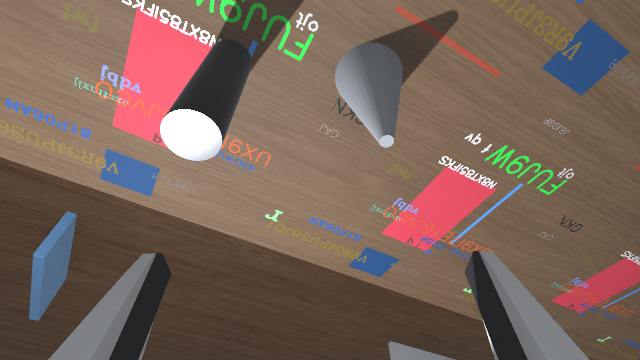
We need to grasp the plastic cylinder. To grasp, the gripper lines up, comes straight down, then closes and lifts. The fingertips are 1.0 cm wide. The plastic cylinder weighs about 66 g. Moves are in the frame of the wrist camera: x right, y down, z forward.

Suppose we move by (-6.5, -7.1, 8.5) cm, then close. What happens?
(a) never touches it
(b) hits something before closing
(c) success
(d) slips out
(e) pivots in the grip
c

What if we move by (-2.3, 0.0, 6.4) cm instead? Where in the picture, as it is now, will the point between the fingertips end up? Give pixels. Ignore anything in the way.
(270, 230)

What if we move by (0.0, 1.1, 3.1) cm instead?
(318, 271)

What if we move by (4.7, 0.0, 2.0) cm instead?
(451, 248)

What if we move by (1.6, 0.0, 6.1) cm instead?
(353, 231)
